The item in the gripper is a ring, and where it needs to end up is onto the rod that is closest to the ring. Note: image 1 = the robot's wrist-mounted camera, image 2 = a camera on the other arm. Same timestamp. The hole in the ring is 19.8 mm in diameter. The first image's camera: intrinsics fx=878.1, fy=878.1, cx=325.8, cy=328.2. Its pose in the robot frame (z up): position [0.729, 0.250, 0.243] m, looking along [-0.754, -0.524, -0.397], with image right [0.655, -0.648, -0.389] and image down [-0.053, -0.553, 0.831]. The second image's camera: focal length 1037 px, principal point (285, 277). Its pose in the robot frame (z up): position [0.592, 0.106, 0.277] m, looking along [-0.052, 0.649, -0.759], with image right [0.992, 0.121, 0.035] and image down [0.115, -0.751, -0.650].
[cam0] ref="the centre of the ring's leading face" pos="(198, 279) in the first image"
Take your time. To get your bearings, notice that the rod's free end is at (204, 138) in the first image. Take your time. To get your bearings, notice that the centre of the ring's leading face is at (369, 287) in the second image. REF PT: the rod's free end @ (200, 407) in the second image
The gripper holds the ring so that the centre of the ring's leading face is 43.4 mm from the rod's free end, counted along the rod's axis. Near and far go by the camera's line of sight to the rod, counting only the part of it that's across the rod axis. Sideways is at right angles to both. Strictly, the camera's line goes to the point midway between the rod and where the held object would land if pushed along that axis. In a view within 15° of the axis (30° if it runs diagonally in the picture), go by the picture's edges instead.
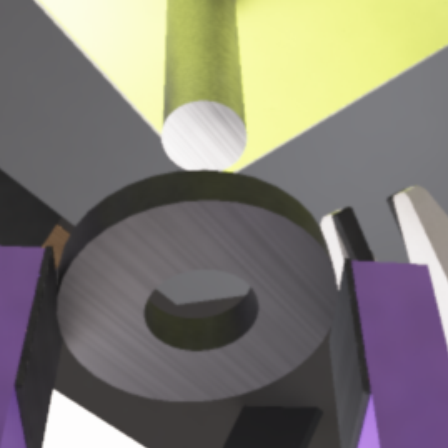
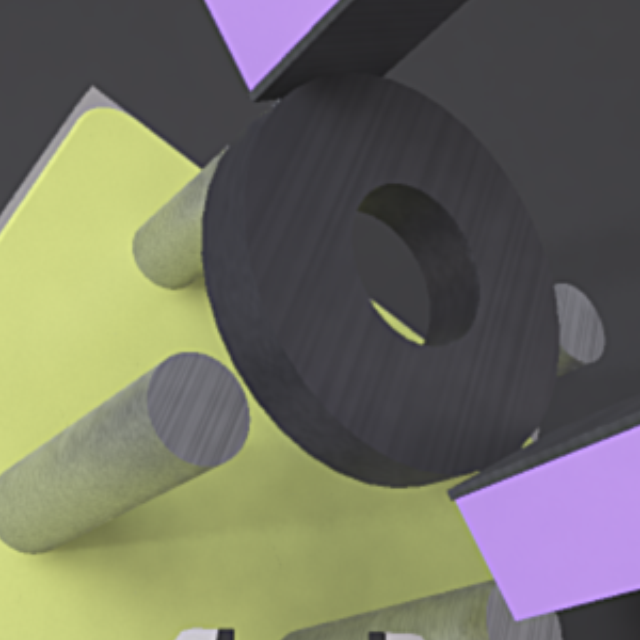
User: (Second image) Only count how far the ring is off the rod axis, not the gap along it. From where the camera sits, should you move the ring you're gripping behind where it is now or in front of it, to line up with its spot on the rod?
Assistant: Behind
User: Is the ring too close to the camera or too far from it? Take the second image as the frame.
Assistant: Too close
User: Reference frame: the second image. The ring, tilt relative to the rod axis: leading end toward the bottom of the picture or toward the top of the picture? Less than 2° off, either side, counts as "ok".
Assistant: Up
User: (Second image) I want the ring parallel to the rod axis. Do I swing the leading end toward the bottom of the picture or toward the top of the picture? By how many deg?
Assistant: Down, 4°
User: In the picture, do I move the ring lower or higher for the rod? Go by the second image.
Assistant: Move it lower in the picture.
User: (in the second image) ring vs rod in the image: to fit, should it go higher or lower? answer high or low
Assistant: low
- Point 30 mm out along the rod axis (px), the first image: (207, 226)
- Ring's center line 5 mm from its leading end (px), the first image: (200, 298)
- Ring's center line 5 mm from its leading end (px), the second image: (398, 273)
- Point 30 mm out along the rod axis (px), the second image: (317, 337)
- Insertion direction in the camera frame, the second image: [-0.57, 0.39, 0.72]
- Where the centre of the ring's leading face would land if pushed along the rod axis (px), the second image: (188, 399)
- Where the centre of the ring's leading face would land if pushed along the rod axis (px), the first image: (196, 143)
